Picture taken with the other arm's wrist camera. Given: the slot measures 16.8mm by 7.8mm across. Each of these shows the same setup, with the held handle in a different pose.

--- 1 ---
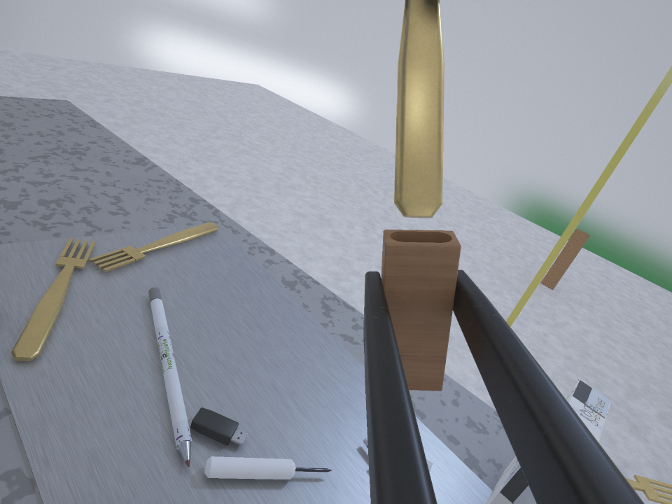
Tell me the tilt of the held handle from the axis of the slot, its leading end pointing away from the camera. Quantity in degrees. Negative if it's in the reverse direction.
-32
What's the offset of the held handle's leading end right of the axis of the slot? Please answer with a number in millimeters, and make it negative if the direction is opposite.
-1.3
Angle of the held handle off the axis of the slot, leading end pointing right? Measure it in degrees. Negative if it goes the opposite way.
4
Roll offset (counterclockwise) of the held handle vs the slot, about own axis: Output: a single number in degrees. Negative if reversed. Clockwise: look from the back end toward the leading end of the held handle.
1
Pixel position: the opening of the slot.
(420, 236)
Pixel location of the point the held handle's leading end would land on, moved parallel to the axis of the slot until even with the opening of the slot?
(417, 225)

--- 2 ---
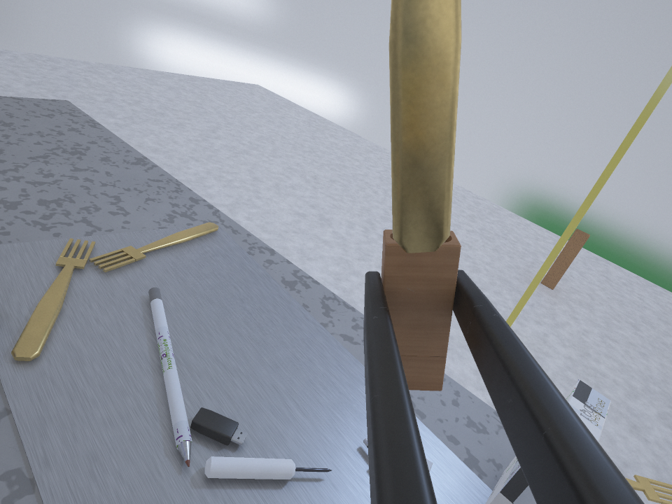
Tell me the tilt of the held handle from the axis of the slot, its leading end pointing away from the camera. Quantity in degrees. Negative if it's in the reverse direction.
7
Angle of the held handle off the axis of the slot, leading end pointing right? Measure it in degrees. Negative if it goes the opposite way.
3
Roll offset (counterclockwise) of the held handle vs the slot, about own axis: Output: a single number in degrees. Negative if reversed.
2
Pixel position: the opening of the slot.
(420, 236)
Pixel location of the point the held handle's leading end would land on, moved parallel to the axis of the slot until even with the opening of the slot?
(420, 251)

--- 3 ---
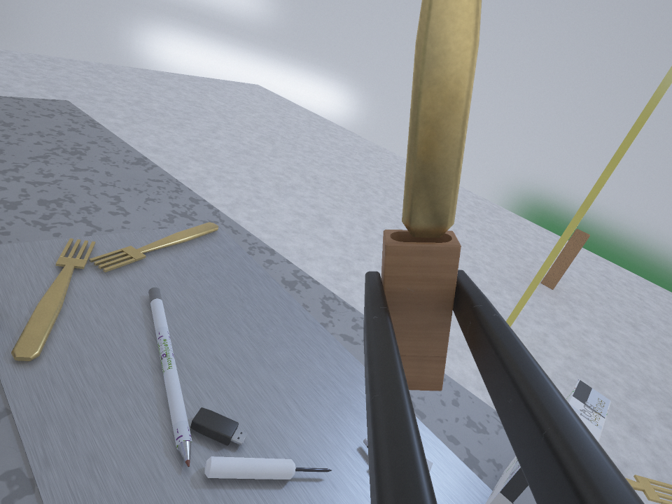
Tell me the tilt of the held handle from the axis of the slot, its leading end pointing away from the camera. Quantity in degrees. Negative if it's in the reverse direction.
2
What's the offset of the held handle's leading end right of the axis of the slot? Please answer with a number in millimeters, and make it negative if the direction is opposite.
1.5
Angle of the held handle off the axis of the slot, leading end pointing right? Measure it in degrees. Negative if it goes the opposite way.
-1
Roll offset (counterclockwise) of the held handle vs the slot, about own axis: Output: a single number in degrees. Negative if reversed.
0
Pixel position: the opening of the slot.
(420, 236)
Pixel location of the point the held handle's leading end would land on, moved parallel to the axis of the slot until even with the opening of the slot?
(426, 236)

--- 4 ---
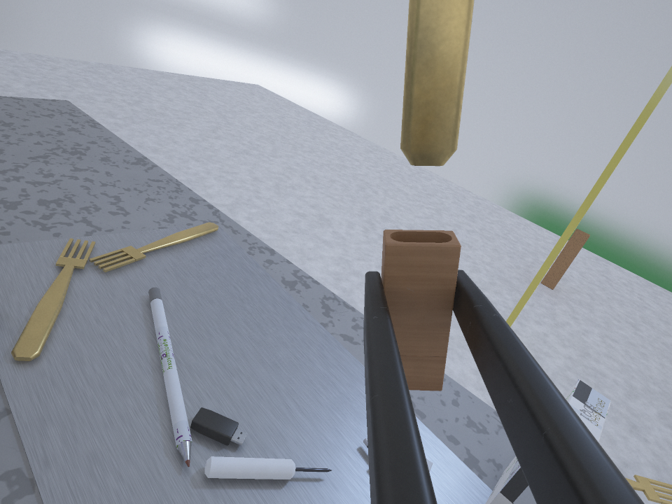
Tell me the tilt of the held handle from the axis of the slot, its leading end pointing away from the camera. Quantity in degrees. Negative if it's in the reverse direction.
0
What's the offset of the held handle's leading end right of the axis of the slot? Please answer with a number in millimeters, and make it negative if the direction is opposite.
0.0
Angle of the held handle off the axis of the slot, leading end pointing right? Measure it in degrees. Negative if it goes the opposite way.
0
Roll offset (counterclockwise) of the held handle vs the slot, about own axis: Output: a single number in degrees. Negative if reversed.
0
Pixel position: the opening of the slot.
(420, 236)
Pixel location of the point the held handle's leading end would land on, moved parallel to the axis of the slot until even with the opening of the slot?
(420, 236)

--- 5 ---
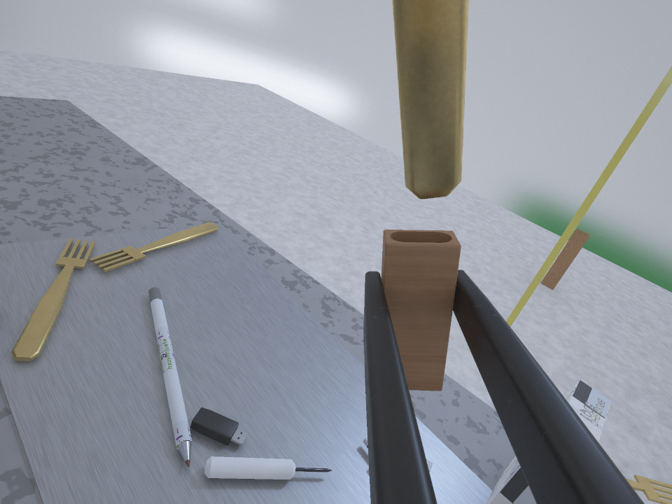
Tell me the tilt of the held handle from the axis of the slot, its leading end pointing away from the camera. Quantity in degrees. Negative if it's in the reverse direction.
21
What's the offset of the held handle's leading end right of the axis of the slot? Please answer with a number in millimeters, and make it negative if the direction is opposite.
2.2
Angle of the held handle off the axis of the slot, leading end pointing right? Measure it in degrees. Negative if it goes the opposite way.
5
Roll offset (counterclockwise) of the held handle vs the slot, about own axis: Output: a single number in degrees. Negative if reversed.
-1
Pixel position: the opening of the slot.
(420, 236)
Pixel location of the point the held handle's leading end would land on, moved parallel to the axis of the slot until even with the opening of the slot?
(429, 237)

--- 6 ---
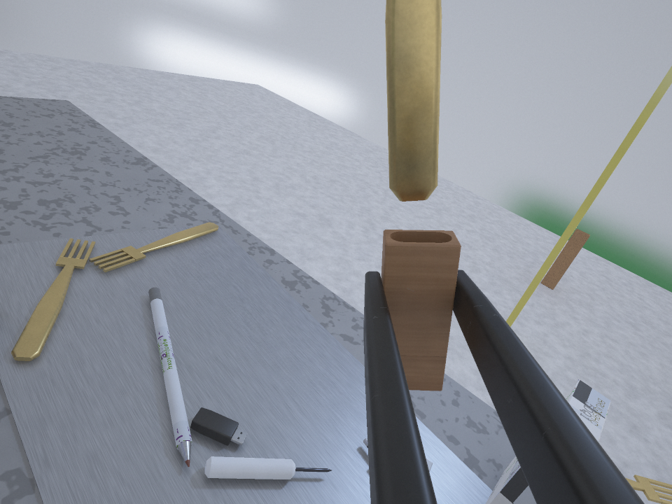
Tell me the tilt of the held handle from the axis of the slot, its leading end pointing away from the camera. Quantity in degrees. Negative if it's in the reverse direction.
1
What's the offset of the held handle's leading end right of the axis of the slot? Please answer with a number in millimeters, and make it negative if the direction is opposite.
-2.9
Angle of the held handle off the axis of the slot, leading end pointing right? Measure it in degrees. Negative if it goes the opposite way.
4
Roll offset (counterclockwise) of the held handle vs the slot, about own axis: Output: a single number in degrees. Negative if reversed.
1
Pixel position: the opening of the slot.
(420, 236)
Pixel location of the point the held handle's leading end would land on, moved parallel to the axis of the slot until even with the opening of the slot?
(411, 219)

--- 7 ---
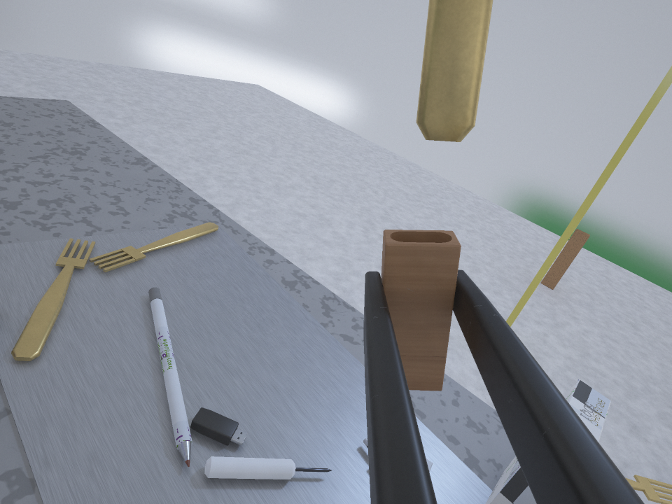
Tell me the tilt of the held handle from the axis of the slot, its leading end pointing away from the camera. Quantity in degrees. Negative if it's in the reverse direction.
-9
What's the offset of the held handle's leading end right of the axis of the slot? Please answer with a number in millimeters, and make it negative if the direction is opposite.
3.3
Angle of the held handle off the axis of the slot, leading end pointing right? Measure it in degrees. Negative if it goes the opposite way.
-2
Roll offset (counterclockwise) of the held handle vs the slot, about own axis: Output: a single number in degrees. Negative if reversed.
-12
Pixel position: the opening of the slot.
(420, 236)
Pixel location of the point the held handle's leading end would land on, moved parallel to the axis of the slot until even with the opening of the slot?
(433, 237)

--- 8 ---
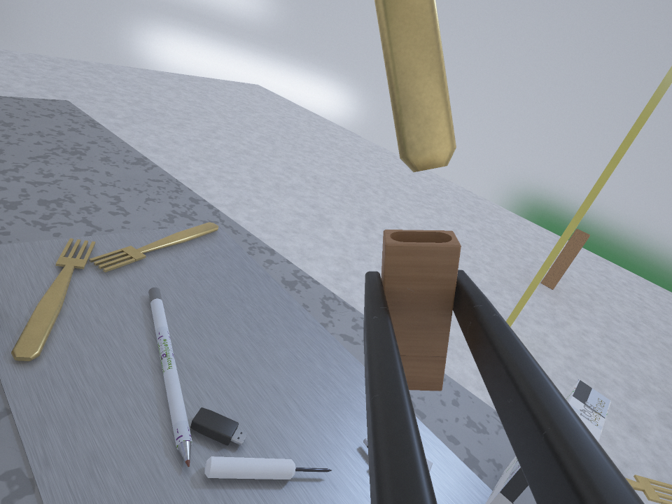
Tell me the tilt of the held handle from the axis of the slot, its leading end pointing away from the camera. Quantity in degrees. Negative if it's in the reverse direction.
-13
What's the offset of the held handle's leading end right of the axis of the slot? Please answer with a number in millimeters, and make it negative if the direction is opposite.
0.9
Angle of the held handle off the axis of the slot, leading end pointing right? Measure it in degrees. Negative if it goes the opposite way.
14
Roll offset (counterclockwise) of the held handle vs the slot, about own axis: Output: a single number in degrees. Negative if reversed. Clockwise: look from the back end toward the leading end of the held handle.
-1
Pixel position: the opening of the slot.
(420, 236)
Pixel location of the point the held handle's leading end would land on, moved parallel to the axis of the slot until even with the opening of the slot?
(423, 239)
